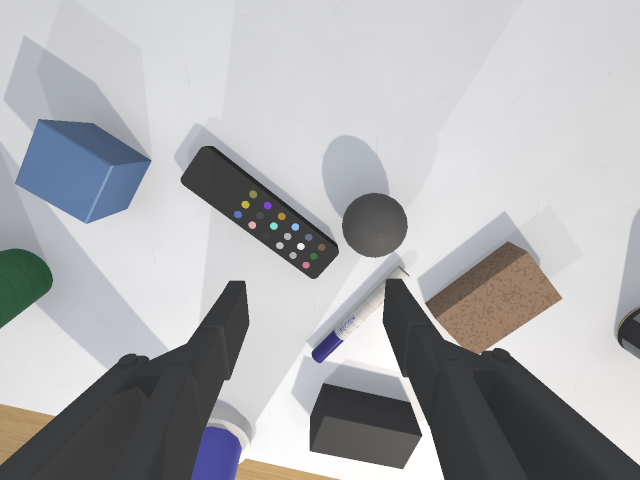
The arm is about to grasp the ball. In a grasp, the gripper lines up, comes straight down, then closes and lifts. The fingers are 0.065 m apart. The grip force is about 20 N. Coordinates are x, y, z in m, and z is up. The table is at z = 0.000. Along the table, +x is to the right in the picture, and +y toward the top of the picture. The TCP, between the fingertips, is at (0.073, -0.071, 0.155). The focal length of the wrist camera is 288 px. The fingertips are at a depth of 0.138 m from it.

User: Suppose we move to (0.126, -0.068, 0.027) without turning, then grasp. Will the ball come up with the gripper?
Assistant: Yes.
